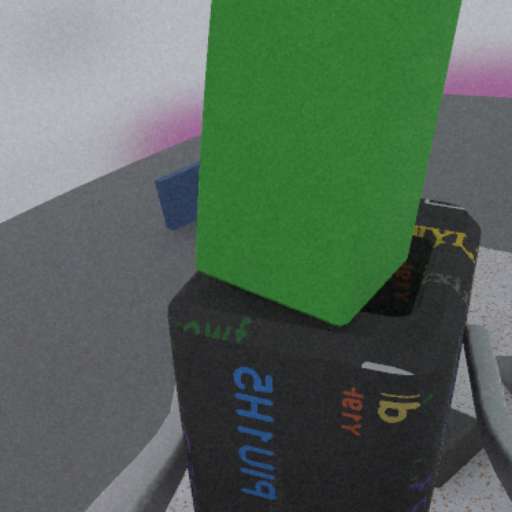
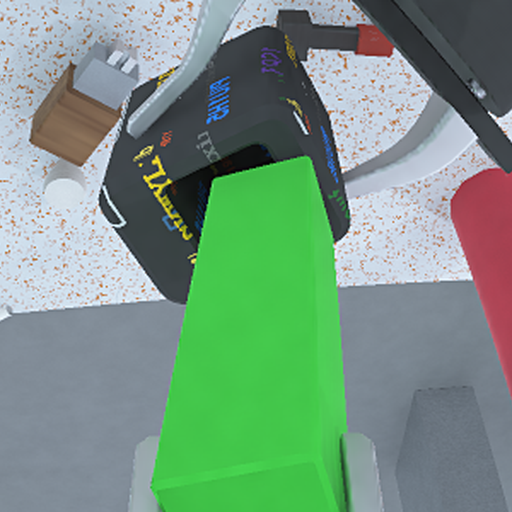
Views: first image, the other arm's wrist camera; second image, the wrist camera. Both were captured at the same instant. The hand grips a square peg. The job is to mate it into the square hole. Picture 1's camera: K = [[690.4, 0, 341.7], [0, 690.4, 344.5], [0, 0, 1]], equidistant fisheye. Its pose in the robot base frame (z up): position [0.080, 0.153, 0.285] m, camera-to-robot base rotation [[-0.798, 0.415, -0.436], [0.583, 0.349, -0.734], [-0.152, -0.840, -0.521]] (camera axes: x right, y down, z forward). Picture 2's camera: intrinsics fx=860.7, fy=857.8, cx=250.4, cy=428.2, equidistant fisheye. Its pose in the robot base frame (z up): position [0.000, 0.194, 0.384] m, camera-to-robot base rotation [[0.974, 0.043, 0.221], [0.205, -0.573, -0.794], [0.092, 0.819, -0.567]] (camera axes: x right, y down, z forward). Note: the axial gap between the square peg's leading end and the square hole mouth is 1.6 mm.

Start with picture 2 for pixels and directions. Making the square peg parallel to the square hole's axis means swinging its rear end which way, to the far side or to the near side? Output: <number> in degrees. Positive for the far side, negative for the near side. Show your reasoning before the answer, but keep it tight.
If it were straight, the square peg would be seen about 30° from end-on
It's seen about 25° from end-on
Its rear end leans 30 - 25 = 5° to the near side, so its tip points to the far side
Answer: 5
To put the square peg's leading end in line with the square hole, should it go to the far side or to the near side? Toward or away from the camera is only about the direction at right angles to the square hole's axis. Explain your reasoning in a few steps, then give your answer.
Picture 2: tip at (273, 209), square hole at (237, 209)
Picture 1: tip at (305, 265), square hole at (339, 255)
Let g be the gap along the axis, d the offset away from picture 2's camera, and s the offset to the right in picture 2
s ≈ 7.6 mm
In picture 2 it looks -0.1 mm out along the axis: 0.5 g + 0.87 d - 0.04 s = -0.1
In picture 1 it looks -1.6 mm out along the axis: 0.88 g + 0.3 d - 0.36 s = -1.6
Solving: g = 1.5 mm, d = -0.6 mm
Answer: Far side
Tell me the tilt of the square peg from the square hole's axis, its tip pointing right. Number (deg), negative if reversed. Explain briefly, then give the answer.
Tip at (273, 209)
50 mm back along its center line: (266, 342)
If it were straight, that would be at (283, 362)
The difference has a component of 16.0 px left
At about 6.23 px/mm, that's 16.0 / 6.23 = 2.6 mm
Its rear end leans asin(2.6 / 50) = 3° that way, so its tip points right
Answer: 3
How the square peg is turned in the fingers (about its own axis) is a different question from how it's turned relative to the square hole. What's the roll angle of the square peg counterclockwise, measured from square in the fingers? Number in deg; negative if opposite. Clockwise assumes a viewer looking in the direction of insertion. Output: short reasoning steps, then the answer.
Across its tip, its midline runs from (229, 220) to (318, 199)
Square in the fingers, that would run from (227, 209) to (320, 210)
So it's rolled about 16° counterclockwise
Answer: 16
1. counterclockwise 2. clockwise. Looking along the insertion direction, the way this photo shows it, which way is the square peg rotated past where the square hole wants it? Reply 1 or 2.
2
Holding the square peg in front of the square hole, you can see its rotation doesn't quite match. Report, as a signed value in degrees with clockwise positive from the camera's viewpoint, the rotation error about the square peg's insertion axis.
+11 degrees
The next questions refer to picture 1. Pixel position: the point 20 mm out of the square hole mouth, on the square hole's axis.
(346, 114)
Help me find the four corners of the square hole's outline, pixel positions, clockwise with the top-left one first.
(285, 209), (437, 233), (408, 315), (225, 282)
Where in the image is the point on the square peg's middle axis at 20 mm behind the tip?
(325, 117)
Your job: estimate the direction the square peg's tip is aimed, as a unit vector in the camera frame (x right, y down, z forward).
[-0.14, 0.80, 0.59]
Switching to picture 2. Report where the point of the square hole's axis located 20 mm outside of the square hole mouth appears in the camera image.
(237, 261)
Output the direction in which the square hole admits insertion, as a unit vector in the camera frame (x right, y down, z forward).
[-0.01, -0.70, 0.72]
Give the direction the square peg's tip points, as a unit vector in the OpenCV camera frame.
[0.05, -0.64, 0.77]
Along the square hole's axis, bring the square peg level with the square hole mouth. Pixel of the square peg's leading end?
(273, 205)
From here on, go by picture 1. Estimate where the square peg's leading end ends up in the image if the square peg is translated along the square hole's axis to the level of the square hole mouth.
(305, 276)
